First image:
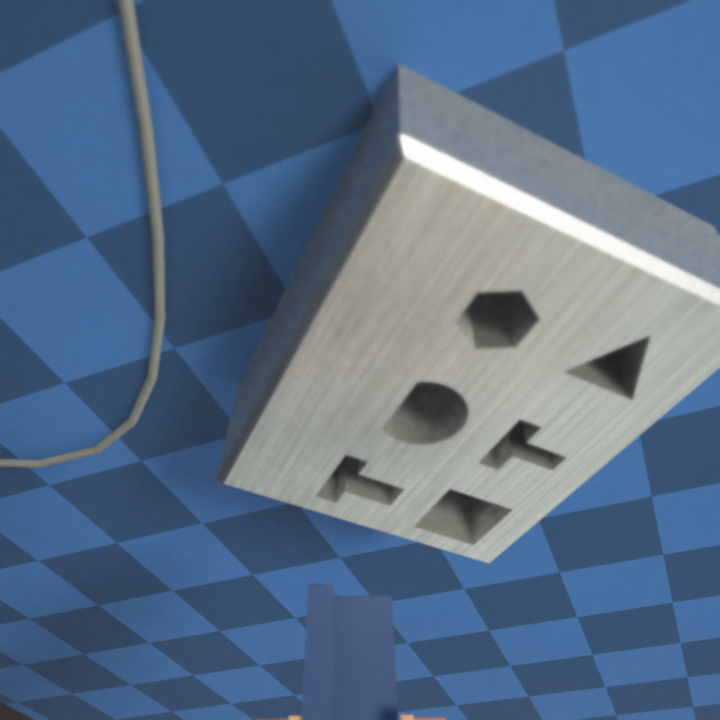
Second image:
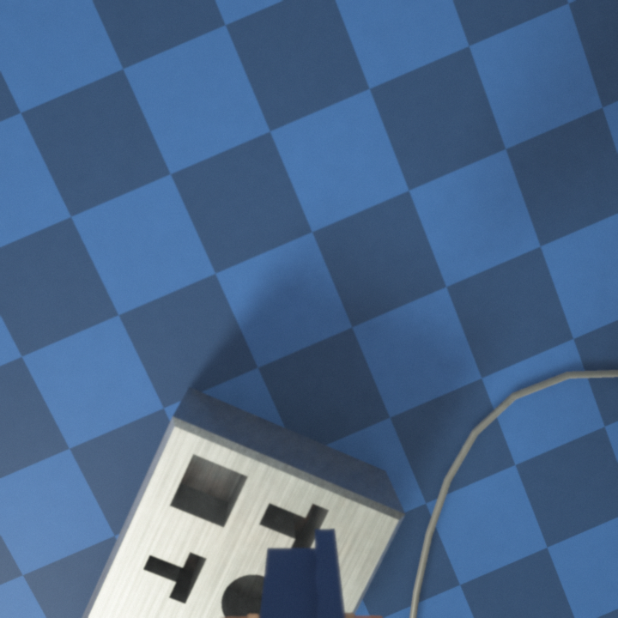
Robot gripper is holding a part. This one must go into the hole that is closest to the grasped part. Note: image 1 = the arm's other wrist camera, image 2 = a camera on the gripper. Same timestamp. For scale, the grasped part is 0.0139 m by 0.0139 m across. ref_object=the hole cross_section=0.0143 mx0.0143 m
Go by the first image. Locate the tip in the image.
[350, 602]

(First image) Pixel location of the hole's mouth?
[364, 487]

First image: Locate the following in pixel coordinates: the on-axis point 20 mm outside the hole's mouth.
[360, 583]

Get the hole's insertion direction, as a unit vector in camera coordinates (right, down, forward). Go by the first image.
[0.03, -0.67, 0.74]

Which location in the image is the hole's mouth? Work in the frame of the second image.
[290, 524]

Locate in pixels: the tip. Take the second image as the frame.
[301, 559]

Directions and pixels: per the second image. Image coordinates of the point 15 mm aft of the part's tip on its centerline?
[301, 605]

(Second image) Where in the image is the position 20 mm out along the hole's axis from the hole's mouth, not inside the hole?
[293, 572]

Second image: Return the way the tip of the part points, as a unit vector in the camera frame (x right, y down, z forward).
[-0.01, -0.12, 0.99]

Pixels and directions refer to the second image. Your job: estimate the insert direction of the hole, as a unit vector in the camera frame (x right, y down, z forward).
[-0.06, -0.13, 0.99]

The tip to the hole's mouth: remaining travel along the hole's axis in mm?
21.5 mm

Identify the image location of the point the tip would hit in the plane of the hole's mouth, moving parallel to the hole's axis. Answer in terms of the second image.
[297, 509]

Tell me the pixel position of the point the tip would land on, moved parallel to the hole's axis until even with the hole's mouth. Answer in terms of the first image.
[355, 498]

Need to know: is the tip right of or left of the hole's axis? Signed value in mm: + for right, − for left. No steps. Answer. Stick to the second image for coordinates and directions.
1.9

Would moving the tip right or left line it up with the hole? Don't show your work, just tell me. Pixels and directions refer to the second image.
left

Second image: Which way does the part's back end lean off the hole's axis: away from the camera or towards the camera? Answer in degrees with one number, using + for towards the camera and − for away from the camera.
1

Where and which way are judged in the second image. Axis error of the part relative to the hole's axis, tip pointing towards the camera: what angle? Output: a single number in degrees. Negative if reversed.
-1

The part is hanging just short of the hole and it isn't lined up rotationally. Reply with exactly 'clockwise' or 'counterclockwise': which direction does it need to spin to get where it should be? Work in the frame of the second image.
clockwise

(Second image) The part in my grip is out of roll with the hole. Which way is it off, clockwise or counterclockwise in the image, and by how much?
Counterclockwise, by 25°.

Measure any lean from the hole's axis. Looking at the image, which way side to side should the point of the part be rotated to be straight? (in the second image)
Left

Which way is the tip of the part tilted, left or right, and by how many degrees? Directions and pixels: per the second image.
Right, 2 degrees

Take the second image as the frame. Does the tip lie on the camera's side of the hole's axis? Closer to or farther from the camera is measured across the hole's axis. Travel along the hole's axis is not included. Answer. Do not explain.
yes

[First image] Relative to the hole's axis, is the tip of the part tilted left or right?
left

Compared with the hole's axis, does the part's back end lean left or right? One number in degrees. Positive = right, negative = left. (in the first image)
3
